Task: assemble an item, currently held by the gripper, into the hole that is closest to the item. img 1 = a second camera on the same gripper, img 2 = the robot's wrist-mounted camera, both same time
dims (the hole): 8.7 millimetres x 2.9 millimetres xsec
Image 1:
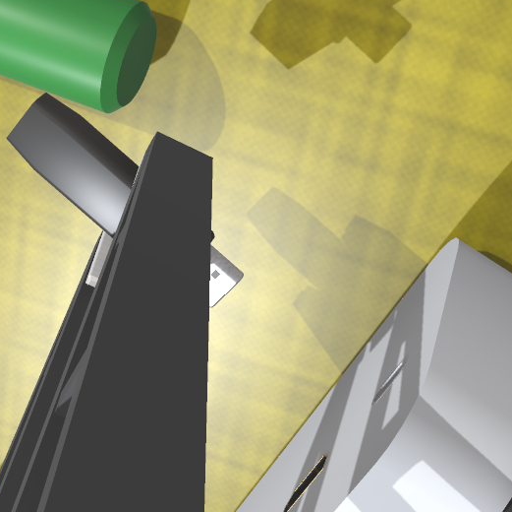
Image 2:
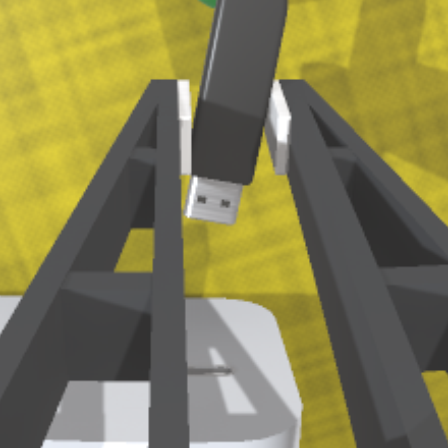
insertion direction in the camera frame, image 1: [0.84, 0.54, -0.01]
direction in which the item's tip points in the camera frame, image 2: [-0.18, 0.97, 0.14]

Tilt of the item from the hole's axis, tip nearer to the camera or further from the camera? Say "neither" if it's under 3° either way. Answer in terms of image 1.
further

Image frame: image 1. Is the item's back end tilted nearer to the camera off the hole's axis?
yes
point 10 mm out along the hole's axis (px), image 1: [333, 345]

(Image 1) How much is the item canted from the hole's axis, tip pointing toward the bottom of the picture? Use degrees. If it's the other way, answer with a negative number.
8
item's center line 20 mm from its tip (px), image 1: [127, 203]
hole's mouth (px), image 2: [206, 371]
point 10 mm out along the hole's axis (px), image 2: [207, 318]
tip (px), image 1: [227, 291]
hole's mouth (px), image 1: [389, 381]
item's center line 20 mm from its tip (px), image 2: [234, 94]
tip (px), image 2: [208, 219]
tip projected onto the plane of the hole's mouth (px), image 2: [206, 379]
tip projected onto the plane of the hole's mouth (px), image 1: [385, 393]

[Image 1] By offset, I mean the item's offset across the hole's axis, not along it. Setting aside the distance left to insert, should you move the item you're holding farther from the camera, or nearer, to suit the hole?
Farther
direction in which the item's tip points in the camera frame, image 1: [0.74, 0.66, 0.08]
